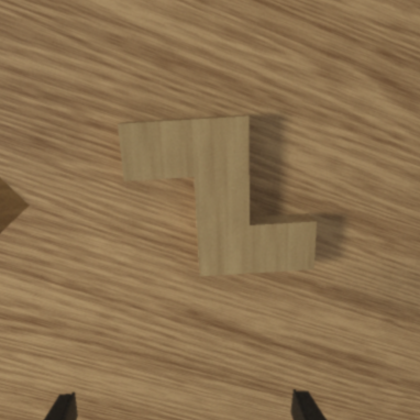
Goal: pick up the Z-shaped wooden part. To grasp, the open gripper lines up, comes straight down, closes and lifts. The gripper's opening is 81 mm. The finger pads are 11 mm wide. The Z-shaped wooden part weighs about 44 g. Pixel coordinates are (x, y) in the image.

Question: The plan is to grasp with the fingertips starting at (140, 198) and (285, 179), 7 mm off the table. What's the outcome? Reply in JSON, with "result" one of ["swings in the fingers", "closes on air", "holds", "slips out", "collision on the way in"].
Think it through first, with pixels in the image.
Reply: Way in: clear.
The fingers overlap it by 9 mm from their tips.
Width at the pads: 29 mm
Once gripped, the pads press on it head-on.
Weight: about 44 g
Center of mass: (221, 198), 6 mm horizontally from the middle of where it's gripped
The pads can hold that.
Answer: {"result": "holds"}
